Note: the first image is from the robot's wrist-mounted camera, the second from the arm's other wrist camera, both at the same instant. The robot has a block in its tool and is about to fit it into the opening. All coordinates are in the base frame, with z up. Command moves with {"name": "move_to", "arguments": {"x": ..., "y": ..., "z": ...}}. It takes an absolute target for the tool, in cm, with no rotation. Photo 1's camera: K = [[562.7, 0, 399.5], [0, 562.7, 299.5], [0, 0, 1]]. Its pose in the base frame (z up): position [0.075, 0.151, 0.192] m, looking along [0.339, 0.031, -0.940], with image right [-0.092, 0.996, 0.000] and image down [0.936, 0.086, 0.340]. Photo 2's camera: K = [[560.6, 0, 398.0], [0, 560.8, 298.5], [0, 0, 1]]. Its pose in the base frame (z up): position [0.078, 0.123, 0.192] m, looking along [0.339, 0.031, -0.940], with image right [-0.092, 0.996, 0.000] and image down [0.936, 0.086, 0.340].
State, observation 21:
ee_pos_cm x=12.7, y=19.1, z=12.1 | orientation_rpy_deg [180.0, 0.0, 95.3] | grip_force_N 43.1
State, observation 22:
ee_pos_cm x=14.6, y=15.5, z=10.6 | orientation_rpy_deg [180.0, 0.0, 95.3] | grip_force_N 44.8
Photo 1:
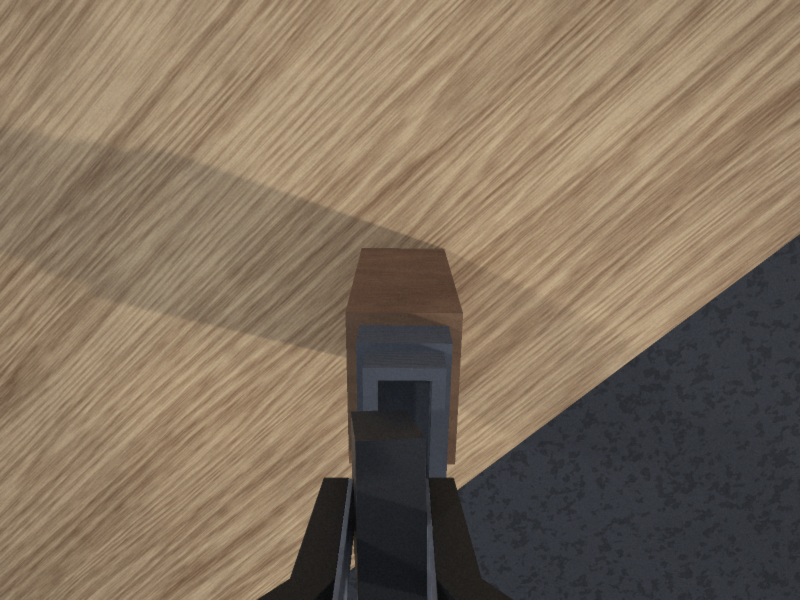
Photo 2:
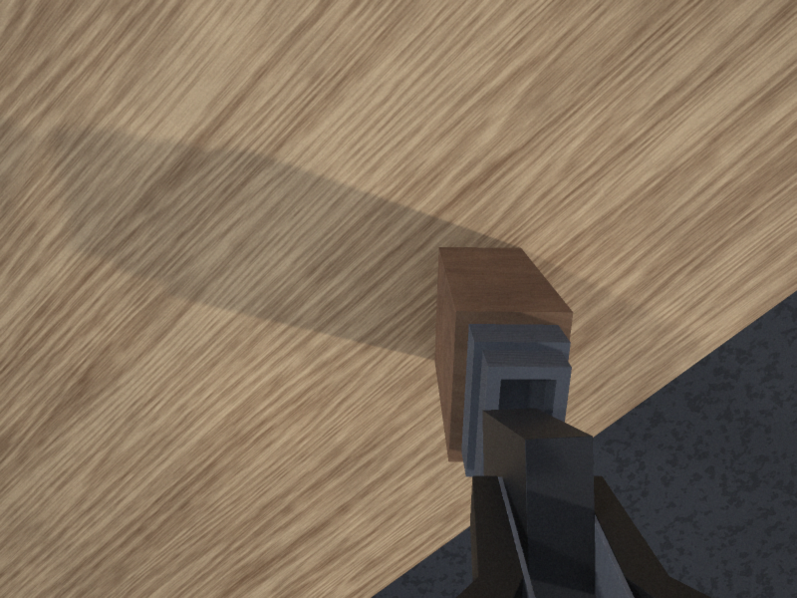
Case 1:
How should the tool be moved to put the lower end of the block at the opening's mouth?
{"name": "move_to", "arguments": {"x": 14.4, "y": 16.0, "z": 9.4}}
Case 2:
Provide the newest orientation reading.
[180.0, 0.0, 95.3]
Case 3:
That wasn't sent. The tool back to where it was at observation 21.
{"name": "move_to", "arguments": {"x": 12.7, "y": 19.1, "z": 12.1}}
